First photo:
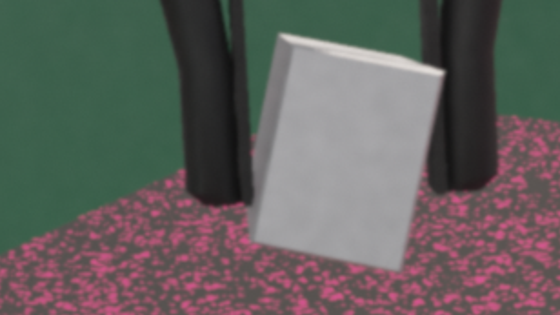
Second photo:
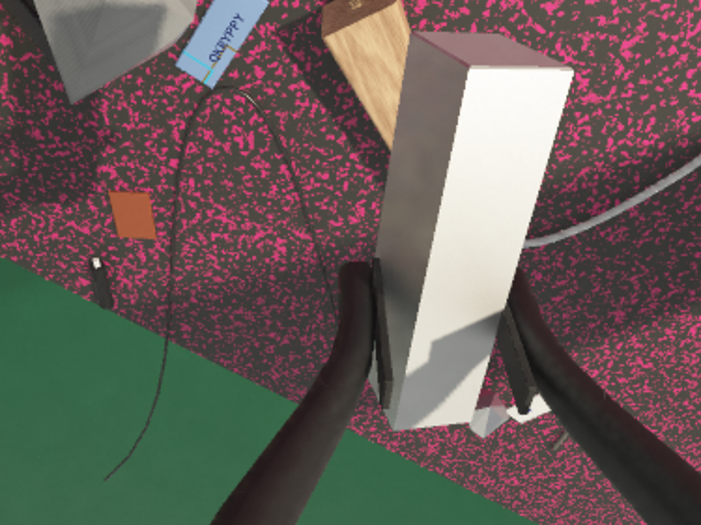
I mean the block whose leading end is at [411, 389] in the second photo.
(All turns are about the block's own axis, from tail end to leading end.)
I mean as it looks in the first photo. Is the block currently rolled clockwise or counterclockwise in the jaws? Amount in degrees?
Clockwise, 14.9°

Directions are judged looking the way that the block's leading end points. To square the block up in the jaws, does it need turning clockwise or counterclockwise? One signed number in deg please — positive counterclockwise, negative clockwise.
-14.9

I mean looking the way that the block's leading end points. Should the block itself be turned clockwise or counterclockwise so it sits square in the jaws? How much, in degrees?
Clockwise, 14.9°
